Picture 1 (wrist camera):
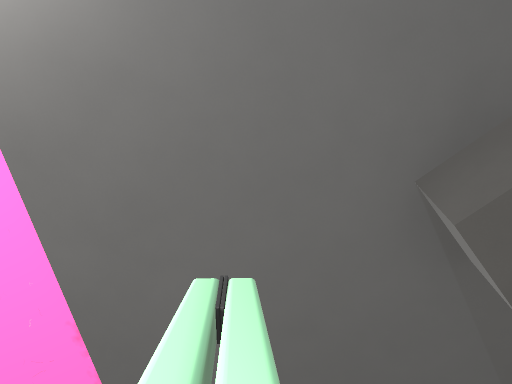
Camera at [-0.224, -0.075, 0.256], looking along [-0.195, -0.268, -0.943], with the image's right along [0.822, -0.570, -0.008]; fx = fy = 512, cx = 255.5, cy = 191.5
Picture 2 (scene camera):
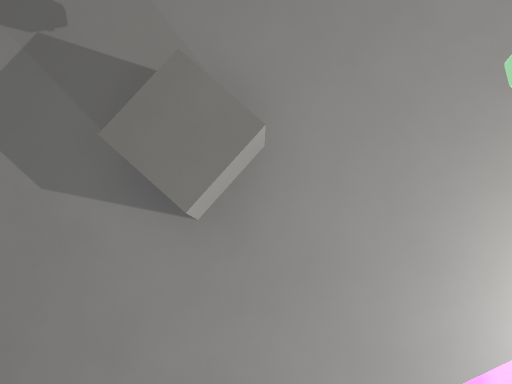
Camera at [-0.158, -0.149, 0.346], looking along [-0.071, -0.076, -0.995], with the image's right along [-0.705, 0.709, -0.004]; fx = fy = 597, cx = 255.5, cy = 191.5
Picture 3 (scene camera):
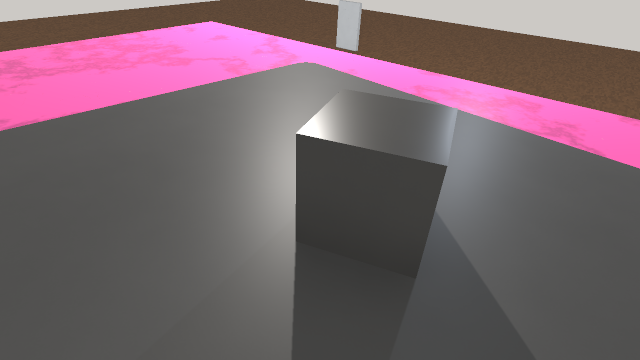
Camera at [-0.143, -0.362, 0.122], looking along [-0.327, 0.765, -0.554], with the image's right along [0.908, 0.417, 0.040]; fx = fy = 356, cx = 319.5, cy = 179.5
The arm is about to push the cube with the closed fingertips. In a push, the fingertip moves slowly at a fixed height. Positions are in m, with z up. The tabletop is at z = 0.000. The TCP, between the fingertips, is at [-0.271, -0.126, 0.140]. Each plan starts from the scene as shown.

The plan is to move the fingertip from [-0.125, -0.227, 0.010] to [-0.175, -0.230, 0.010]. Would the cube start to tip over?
No.

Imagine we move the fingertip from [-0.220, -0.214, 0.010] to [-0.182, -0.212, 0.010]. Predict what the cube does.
It slides, and turns clockwise by about 10° (seen from above).

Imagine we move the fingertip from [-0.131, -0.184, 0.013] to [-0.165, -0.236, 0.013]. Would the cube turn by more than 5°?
Yes.
